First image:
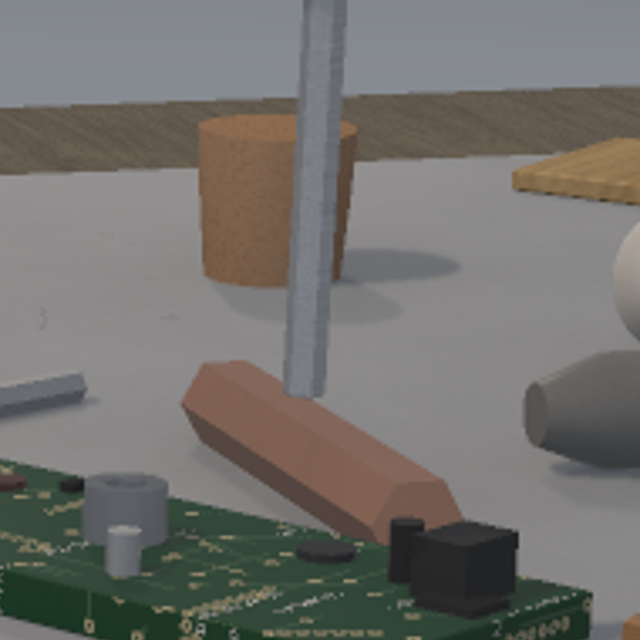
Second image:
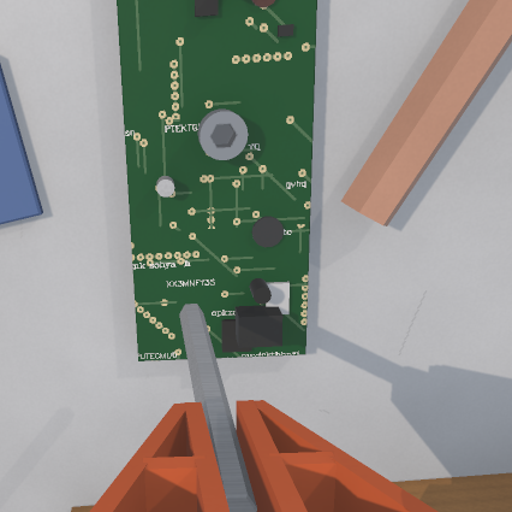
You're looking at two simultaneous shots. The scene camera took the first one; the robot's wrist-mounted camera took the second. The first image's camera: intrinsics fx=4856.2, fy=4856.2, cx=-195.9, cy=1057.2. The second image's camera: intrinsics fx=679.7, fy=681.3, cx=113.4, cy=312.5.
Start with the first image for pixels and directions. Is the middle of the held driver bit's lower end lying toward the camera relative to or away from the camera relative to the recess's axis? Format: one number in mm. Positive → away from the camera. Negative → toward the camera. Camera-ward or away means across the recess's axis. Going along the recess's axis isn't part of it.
-29.3
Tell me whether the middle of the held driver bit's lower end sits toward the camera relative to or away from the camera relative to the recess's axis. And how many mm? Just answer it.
29.3 mm toward
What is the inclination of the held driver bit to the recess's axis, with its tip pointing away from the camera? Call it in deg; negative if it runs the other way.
-1
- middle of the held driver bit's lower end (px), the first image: (303, 395)
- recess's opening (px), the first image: (125, 482)
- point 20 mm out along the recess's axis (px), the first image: (130, 328)
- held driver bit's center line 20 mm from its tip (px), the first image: (312, 229)
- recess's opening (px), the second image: (223, 136)
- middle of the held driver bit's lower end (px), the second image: (191, 313)
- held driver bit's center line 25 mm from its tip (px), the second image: (201, 359)
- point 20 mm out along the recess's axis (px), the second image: (233, 146)
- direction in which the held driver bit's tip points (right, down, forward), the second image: [0.03, -0.34, 0.94]
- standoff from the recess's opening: 18.5 mm
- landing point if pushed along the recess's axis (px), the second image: (187, 286)
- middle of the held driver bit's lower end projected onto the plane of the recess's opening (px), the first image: (296, 544)
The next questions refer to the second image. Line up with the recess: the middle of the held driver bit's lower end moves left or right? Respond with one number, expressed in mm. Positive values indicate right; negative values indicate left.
+6.9
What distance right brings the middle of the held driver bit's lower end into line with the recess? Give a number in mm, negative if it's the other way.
+6.9
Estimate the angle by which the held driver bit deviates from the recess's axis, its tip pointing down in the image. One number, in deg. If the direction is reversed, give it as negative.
0
